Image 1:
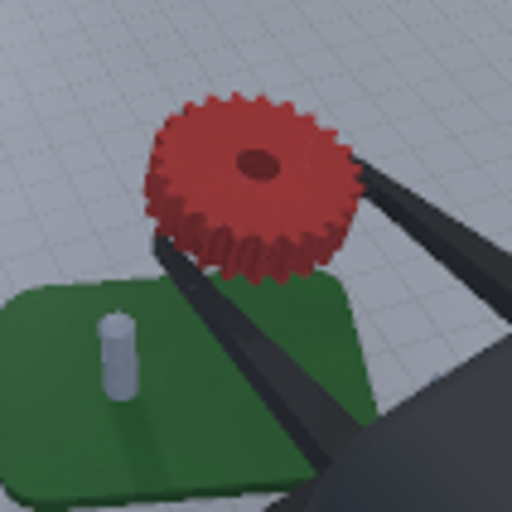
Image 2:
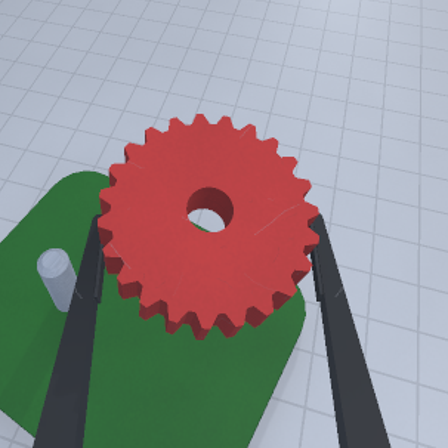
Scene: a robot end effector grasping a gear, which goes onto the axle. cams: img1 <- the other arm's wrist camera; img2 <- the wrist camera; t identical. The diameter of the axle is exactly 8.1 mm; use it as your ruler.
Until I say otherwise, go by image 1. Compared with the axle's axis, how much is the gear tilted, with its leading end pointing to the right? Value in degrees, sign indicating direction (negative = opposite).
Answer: -11
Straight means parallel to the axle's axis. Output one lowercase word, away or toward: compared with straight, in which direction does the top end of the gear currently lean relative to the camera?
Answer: toward
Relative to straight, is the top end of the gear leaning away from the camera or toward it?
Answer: It leans 4 degrees toward the camera.
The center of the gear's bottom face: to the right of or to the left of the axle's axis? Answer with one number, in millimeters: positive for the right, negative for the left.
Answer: 30.3
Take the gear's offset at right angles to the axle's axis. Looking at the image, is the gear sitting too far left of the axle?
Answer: No
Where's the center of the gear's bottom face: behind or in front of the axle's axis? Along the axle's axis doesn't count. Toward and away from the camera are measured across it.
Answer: Behind
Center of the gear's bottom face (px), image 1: (245, 206)
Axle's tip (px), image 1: (116, 319)
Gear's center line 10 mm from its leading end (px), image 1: (255, 174)
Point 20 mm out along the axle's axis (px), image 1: (111, 255)
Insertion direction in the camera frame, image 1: [0.06, 0.65, 0.76]
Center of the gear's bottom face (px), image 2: (203, 229)
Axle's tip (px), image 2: (51, 259)
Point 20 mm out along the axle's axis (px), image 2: (32, 219)
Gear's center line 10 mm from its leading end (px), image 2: (208, 214)
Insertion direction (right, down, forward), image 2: [0.02, 0.69, 0.73]
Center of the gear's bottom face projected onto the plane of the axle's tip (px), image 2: (204, 252)
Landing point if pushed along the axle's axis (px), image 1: (244, 244)
